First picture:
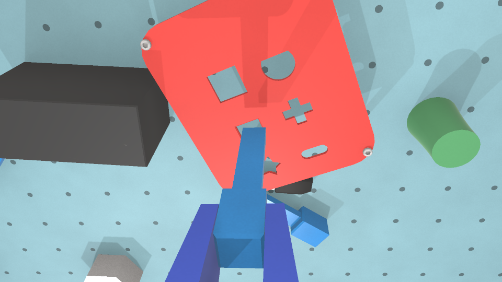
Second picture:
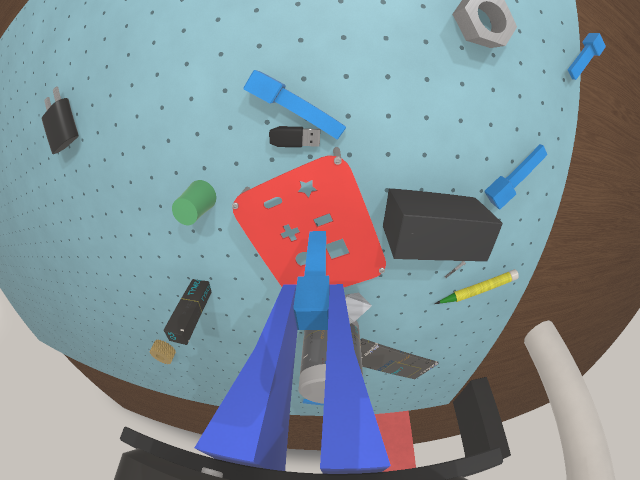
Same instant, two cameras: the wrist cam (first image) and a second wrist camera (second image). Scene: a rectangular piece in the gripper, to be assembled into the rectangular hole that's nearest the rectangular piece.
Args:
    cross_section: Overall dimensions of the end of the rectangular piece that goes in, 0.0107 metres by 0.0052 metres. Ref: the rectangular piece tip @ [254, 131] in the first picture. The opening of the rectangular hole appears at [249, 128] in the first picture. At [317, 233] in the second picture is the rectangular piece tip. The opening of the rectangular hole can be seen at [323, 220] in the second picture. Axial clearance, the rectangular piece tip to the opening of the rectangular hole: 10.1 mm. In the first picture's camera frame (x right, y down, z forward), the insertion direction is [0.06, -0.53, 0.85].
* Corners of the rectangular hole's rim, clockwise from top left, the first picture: [235, 127], [257, 119], [263, 130], [241, 137]
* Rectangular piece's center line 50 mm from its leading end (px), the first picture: [246, 203]
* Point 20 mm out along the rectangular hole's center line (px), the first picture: [246, 150]
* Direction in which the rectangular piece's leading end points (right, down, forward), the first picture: [0.07, -0.53, 0.85]
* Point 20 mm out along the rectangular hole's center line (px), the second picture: [322, 236]
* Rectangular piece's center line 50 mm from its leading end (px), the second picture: [314, 286]
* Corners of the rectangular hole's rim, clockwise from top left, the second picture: [312, 220], [329, 213], [333, 221], [316, 227]
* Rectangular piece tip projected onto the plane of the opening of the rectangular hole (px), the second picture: [318, 226]
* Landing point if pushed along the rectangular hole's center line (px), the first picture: [255, 121]
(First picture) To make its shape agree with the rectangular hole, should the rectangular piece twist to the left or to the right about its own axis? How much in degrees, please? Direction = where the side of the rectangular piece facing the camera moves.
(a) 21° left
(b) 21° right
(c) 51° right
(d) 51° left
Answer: a
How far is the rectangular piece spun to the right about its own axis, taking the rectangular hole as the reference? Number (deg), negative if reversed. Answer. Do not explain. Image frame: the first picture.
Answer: 21
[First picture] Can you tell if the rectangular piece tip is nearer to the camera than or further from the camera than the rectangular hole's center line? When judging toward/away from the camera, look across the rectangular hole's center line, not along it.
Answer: Nearer
